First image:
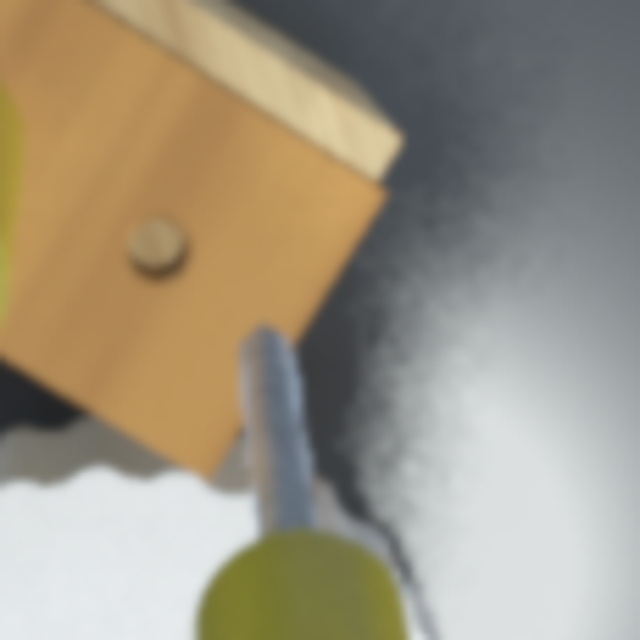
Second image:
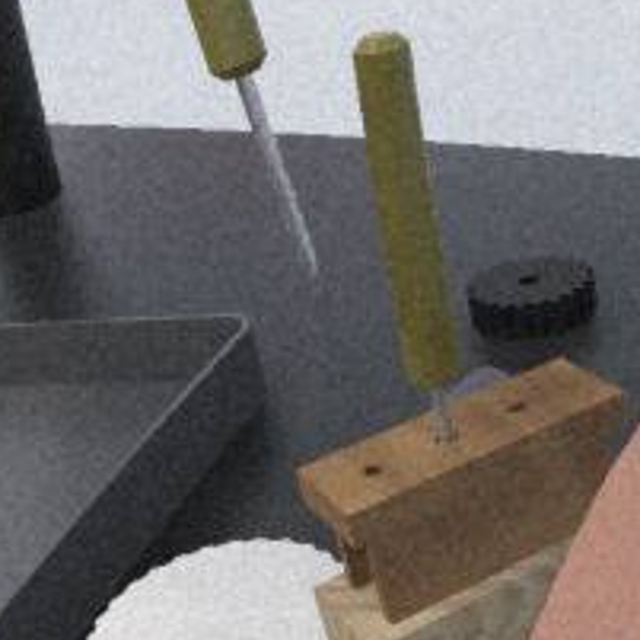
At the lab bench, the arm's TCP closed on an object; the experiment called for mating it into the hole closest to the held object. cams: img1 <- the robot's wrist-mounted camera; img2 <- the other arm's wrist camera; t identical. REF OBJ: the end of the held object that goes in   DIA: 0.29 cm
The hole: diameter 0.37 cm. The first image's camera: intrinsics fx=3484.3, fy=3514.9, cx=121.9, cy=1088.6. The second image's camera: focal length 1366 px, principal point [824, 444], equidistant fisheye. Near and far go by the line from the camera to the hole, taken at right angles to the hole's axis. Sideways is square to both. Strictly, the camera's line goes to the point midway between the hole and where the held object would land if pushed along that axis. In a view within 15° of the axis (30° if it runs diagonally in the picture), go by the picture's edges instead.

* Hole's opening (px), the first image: [157, 250]
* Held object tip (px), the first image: [261, 326]
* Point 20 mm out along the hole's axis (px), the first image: [164, 297]
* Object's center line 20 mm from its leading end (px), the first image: [280, 472]
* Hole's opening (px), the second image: [373, 469]
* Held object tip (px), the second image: [319, 290]
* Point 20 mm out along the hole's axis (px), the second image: [350, 364]
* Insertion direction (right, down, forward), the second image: [0.04, 0.86, 0.50]
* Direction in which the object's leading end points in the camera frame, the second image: [0.23, 0.87, 0.44]
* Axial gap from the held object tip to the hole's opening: 35 mm
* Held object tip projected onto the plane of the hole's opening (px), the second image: [362, 484]
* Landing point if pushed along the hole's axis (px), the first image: [233, 239]

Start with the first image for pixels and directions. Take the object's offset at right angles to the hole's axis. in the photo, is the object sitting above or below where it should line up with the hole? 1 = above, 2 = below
1

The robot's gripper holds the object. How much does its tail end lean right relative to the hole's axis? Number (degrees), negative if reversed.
0

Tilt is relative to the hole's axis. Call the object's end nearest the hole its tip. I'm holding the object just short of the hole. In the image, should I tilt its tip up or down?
Down

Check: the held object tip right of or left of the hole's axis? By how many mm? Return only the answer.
Right, 5 mm

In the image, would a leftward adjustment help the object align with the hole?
Yes
